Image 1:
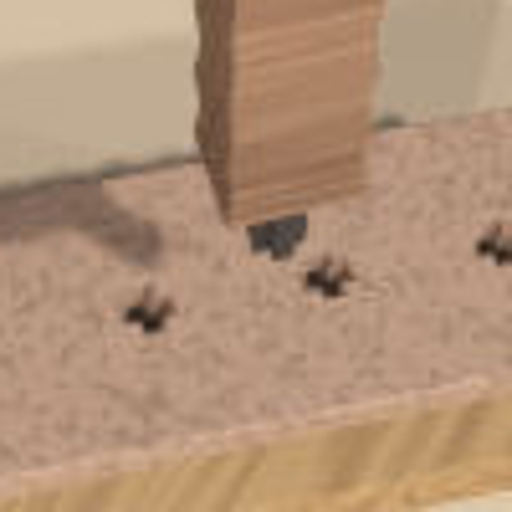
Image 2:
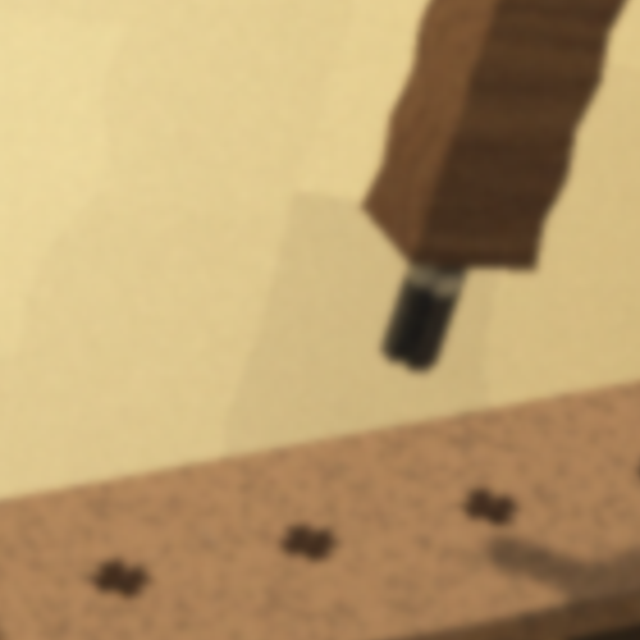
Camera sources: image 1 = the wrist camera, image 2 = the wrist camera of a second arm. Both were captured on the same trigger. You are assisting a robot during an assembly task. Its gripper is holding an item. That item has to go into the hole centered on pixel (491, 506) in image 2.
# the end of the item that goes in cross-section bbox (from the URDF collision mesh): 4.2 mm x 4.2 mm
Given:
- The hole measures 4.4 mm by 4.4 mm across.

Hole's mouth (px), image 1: [147, 307]
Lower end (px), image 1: [276, 238]
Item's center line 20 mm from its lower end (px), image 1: [283, 92]
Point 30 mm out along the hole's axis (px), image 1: [221, 79]
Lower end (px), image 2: [407, 358]
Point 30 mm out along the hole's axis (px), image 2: [538, 178]
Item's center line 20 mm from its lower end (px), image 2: [483, 130]
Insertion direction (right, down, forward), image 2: [0.00, 0.87, 0.49]
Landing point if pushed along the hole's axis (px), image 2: [390, 495]
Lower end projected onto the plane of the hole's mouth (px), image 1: [241, 329]
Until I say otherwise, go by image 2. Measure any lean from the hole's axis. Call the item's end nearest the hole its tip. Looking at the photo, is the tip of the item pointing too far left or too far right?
It's pointing too far left.
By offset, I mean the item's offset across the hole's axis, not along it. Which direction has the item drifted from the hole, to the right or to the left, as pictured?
It has drifted to the left.
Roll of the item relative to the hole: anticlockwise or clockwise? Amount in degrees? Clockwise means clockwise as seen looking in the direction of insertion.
Hard to tell from this view: probably between 25° clockwise and 3° anticlockwise. I'd look again from closer, or from another side.
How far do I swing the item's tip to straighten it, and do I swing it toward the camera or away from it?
6°, away from the camera
